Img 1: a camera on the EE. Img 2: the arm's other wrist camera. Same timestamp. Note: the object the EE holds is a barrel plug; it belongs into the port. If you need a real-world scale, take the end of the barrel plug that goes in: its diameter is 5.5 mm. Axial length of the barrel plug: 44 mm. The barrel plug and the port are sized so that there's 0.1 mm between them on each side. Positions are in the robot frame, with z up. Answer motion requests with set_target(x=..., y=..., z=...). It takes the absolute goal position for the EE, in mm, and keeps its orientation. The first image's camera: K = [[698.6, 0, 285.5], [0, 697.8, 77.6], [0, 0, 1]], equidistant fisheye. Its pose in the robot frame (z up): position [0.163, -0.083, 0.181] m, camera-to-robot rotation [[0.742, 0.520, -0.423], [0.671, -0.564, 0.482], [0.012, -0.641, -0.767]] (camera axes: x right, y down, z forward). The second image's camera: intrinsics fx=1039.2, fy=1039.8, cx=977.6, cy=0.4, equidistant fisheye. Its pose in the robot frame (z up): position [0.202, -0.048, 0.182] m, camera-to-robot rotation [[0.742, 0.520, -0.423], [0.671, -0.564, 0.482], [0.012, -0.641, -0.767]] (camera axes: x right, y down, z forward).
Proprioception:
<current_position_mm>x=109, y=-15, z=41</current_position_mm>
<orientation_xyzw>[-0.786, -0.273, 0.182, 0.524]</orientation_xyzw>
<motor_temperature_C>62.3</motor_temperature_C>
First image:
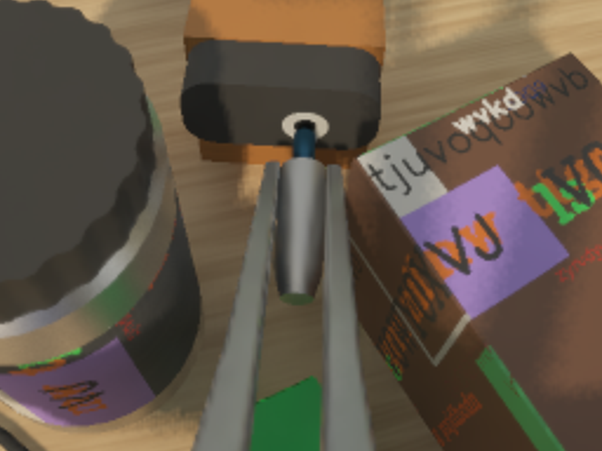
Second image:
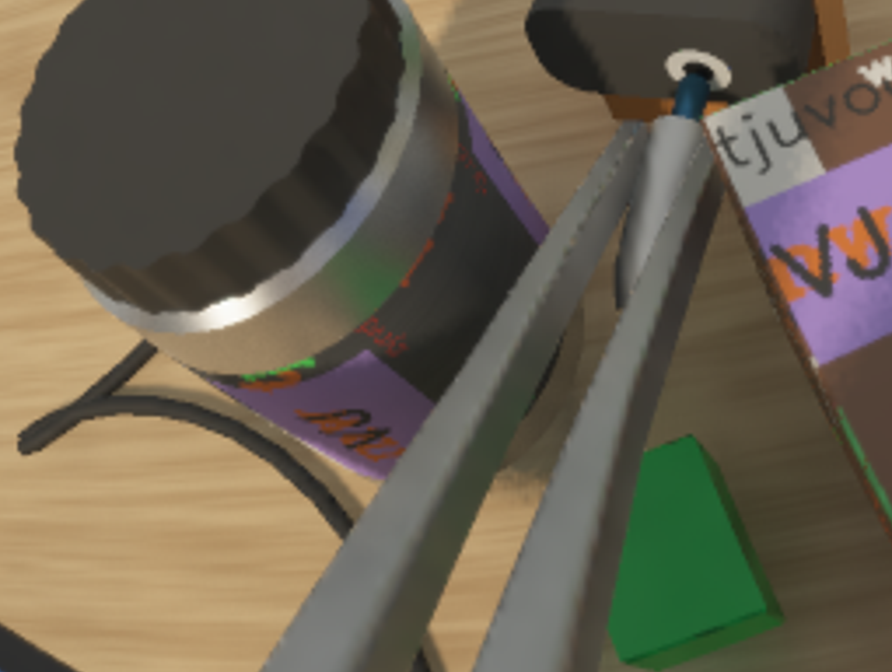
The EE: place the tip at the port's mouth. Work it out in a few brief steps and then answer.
Now at x=109, y=-15, z=41
Move by x=-1, y=2, z=0
x: 109 - 1 = 108
y: -15 + 2 = -13
z: 41 + 0 = 41
Answer: set_target(x=108, y=-13, z=41)
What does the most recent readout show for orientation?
[-0.786, -0.273, 0.182, 0.524]
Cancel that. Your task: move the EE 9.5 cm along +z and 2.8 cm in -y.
set_target(x=109, y=-43, z=136)
